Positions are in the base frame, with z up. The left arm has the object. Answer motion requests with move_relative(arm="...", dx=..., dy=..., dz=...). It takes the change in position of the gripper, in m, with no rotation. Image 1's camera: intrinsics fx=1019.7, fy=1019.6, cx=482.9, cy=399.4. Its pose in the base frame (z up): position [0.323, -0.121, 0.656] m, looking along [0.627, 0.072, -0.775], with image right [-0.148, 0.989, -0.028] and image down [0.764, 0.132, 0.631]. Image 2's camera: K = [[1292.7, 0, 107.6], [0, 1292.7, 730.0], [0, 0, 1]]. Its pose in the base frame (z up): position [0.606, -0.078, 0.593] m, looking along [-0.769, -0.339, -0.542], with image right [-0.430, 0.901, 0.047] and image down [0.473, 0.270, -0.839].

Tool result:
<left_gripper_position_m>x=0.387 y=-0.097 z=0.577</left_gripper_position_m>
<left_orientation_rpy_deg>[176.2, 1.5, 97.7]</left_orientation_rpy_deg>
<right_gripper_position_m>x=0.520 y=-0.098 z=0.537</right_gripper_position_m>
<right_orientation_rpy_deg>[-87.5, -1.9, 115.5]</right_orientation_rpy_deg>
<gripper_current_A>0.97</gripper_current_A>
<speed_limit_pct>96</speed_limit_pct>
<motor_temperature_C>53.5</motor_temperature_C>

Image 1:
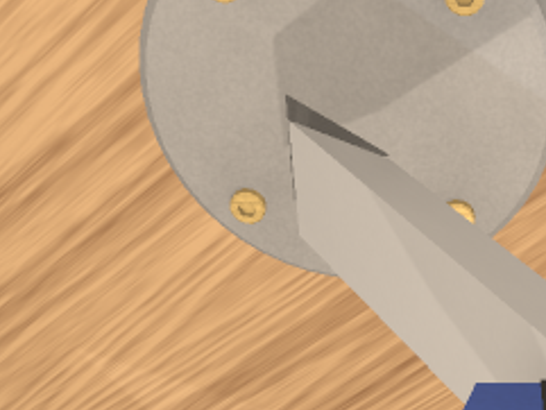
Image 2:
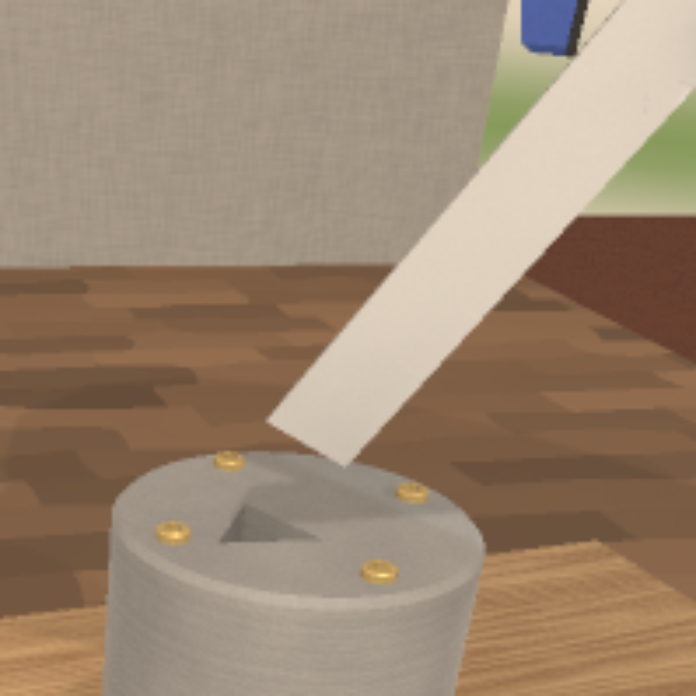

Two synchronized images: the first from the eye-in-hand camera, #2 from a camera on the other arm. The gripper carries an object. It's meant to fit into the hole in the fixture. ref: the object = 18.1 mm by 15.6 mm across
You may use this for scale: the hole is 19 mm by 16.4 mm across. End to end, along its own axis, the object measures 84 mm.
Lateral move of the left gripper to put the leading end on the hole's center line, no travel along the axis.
move_relative(arm="left", dx=0.005, dy=-0.003, dz=0.000)
